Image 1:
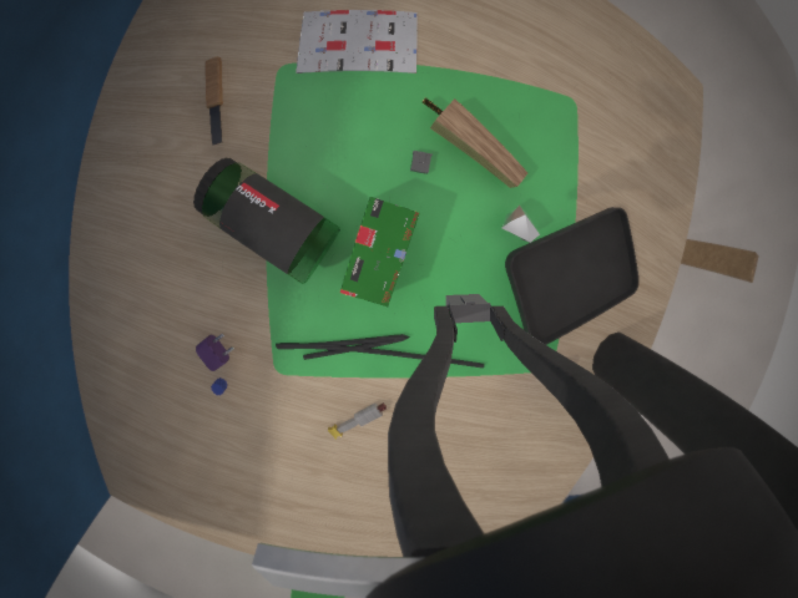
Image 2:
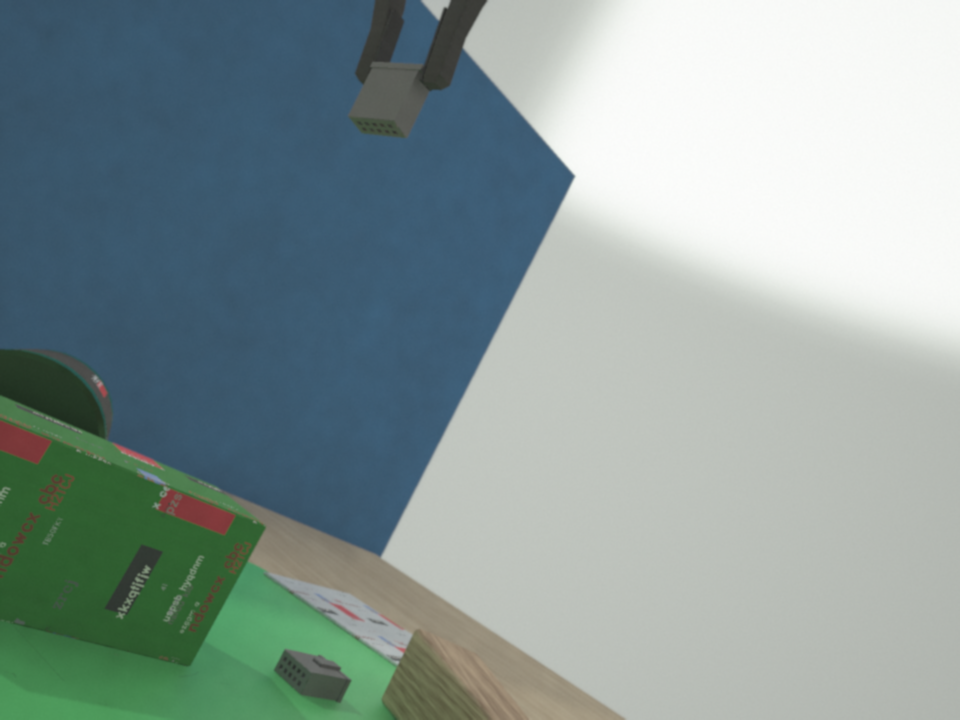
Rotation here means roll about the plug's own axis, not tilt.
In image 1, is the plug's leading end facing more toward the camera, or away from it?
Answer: Away

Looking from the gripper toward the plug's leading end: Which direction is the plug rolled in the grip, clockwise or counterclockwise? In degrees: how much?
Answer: Counterclockwise, 2°

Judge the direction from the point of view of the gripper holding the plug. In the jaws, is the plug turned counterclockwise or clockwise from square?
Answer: Counterclockwise
